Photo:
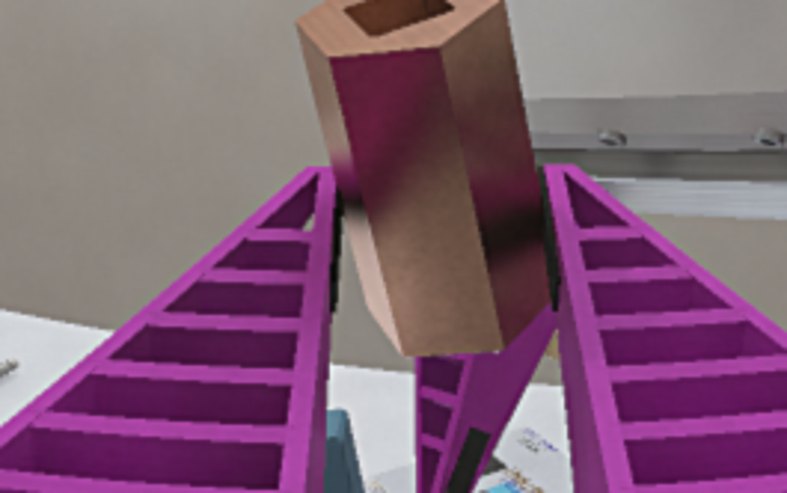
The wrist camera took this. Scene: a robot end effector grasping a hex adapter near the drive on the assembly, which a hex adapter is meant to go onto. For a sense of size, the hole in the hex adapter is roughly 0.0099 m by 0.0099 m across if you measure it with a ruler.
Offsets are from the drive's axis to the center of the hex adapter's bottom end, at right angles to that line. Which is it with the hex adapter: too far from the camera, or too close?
Too far from the camera, 3 mm.

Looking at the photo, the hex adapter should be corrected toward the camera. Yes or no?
Yes

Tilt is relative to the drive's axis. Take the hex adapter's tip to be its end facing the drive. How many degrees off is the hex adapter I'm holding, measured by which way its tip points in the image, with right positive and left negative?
3.0°

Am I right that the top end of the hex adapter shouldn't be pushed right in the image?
No

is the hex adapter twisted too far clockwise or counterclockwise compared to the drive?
counterclockwise

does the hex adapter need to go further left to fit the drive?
yes

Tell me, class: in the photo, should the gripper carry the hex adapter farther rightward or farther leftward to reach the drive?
It should carry it farther leftward.

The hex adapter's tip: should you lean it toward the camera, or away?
toward

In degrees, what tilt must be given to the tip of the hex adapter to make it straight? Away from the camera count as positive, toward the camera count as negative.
-16.7°
